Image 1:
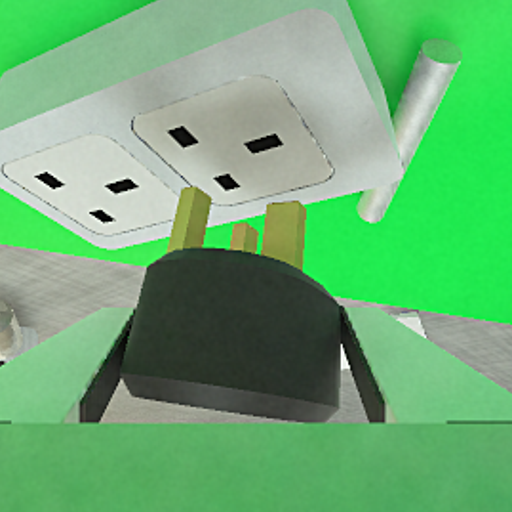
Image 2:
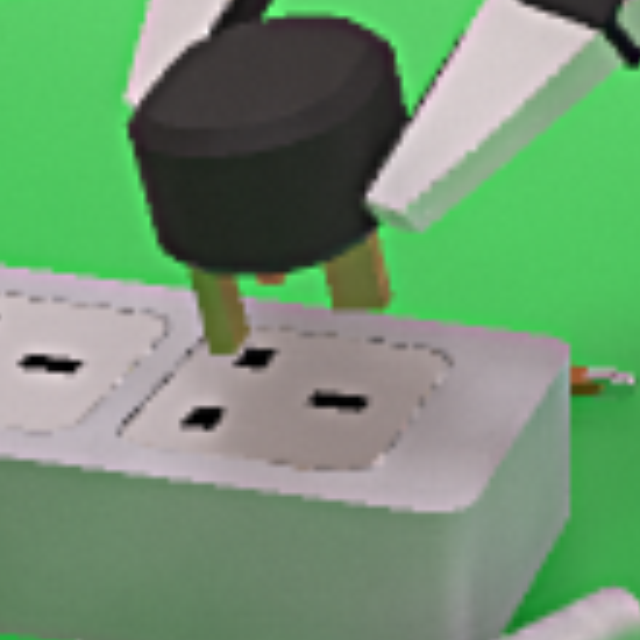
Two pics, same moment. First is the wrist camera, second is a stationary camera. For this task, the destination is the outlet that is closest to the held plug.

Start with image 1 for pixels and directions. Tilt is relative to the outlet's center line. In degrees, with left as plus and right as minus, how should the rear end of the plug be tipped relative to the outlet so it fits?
-5°
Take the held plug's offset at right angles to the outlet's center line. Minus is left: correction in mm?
-5.6 mm
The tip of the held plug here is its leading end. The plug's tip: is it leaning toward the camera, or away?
toward
